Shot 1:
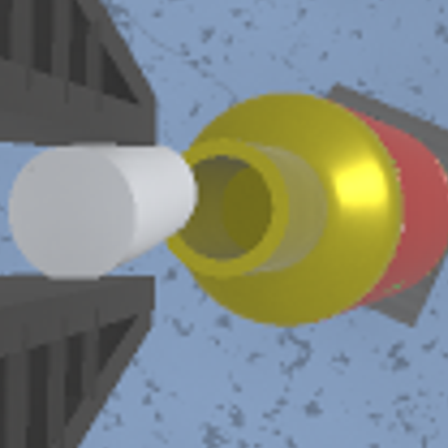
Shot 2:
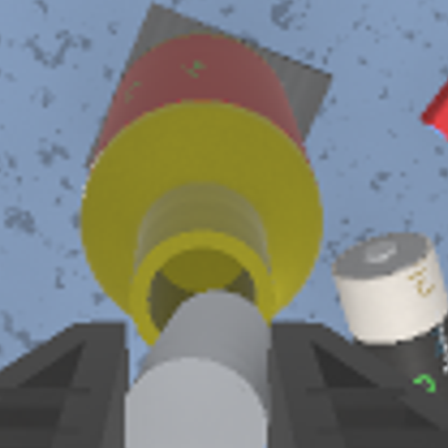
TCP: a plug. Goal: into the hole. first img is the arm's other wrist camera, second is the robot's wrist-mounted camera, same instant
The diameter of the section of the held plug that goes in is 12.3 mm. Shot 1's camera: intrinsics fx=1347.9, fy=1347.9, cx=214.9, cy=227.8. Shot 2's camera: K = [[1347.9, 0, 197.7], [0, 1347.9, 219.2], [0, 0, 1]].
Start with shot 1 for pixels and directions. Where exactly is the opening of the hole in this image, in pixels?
[221, 207]
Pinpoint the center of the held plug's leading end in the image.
[150, 191]
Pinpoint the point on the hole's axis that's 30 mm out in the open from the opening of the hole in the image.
[142, 205]
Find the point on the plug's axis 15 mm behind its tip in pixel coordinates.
[100, 205]
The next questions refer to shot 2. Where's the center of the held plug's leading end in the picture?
[218, 339]
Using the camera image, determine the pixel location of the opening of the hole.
[202, 300]
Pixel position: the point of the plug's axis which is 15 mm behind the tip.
[202, 394]
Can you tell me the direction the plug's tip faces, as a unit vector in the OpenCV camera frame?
[0.11, -0.26, 0.96]
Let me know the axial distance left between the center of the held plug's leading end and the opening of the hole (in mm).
20
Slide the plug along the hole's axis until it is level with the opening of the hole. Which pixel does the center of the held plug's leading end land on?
[216, 279]
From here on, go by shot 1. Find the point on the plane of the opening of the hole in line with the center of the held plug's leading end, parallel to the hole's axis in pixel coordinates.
[202, 194]
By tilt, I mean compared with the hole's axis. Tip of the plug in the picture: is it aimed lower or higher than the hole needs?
higher
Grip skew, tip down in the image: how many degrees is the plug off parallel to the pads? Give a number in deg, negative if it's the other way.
-7
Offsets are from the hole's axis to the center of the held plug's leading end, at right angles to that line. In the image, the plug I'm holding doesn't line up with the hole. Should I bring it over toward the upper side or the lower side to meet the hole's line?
lower
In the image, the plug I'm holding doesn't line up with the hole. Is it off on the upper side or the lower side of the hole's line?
upper
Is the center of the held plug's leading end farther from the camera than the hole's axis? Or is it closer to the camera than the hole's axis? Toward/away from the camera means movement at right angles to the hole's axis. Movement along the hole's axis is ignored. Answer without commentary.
farther
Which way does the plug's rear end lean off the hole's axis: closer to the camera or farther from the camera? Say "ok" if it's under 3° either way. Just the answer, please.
ok
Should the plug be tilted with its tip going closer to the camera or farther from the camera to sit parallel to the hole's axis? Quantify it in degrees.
0°
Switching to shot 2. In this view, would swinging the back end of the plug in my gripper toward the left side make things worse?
Yes
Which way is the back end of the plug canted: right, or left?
It's canted left.
